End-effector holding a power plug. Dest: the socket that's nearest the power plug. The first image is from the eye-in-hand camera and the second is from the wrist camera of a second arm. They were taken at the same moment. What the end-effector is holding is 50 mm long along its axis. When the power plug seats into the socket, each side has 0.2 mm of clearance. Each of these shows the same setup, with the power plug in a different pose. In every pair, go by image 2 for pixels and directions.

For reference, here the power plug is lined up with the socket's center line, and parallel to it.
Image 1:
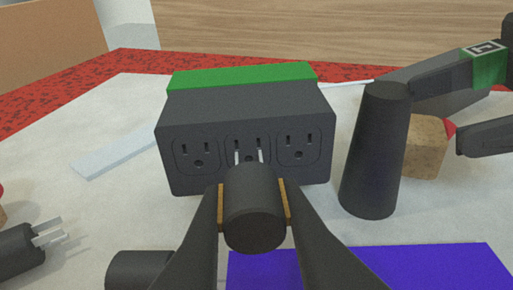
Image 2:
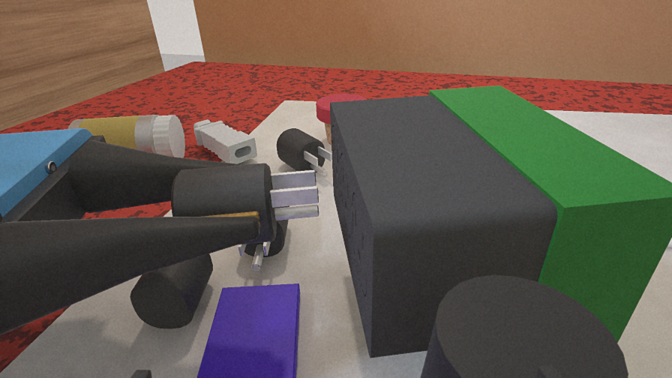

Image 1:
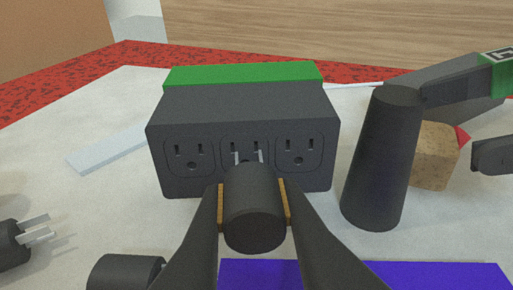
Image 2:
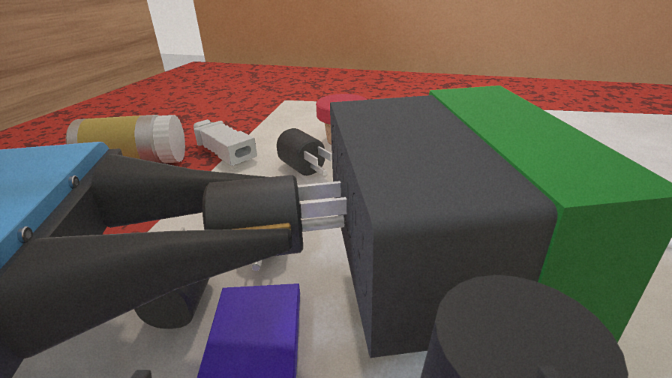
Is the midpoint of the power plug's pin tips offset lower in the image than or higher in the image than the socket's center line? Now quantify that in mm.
5.1 mm lower
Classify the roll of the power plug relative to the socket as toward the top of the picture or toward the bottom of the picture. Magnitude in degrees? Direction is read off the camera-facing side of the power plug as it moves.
1 degree up
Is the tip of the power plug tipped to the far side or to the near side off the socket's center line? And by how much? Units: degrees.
2 degrees to the far side

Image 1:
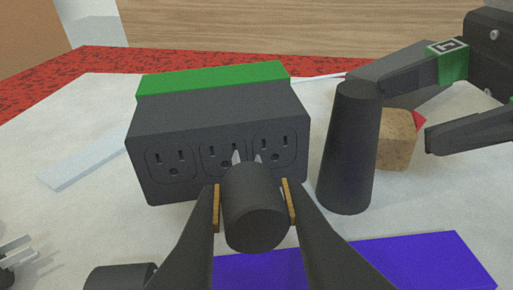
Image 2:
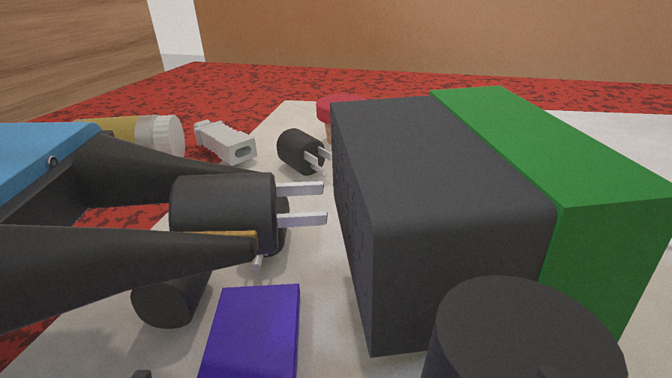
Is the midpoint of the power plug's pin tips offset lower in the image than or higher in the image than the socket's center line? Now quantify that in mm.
5.0 mm lower
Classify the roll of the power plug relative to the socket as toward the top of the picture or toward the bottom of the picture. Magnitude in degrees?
24 degrees down
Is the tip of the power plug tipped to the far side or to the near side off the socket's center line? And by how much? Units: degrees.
3 degrees to the far side

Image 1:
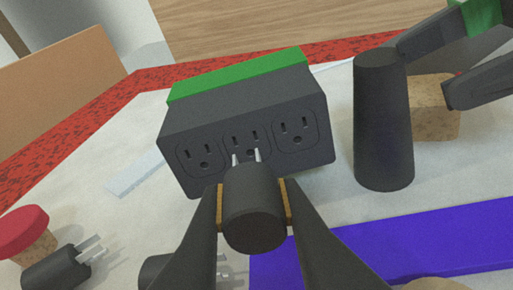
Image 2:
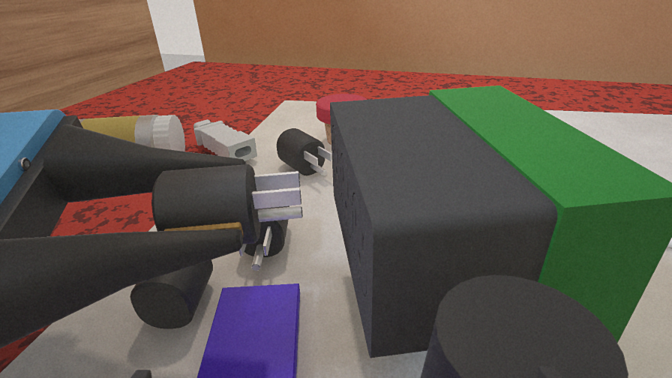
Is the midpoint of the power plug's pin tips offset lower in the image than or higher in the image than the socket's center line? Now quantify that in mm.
0.0 mm
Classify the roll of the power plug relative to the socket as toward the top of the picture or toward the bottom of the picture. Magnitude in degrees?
0 degrees
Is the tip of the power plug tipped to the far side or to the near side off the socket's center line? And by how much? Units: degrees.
0 degrees
